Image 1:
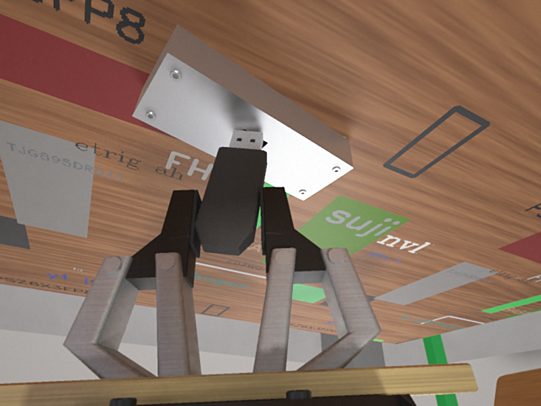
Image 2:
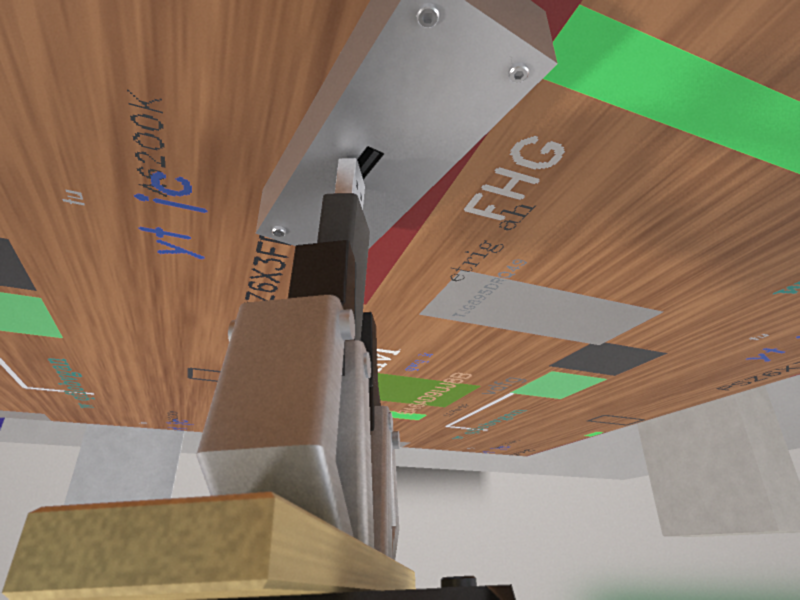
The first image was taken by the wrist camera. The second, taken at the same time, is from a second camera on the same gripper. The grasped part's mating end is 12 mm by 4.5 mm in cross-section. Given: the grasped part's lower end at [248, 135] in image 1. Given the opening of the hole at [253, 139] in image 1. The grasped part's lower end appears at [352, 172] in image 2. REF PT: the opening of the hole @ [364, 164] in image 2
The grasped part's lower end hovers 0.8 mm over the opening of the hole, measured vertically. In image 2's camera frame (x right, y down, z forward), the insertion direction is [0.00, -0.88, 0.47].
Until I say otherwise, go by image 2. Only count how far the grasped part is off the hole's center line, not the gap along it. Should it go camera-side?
Yes.
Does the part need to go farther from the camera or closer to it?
Closer to the camera, by 2.3 mm.
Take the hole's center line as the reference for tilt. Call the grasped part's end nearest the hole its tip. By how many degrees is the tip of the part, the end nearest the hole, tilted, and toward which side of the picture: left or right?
3° to the right
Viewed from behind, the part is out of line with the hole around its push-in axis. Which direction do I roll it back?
Clockwise
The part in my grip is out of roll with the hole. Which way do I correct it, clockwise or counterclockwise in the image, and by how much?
Clockwise, by 38°.
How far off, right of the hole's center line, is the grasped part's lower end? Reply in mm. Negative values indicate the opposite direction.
-2.9
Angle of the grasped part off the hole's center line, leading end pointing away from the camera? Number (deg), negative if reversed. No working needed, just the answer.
-6
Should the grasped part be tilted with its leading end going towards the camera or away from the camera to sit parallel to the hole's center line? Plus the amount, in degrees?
6° away
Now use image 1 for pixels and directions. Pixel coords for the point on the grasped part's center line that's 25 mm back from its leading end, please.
[237, 181]
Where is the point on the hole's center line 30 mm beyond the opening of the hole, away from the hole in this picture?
[248, 199]
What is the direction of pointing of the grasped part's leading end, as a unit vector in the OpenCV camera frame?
[0.12, -0.78, 0.61]
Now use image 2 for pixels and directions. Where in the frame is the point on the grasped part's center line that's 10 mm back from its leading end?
[348, 206]
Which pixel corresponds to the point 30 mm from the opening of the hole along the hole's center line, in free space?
[360, 266]
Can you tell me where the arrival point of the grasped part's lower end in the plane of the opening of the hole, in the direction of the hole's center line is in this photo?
[352, 170]
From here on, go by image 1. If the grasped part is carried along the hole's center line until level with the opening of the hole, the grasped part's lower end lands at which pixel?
[248, 133]
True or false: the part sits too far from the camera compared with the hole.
False
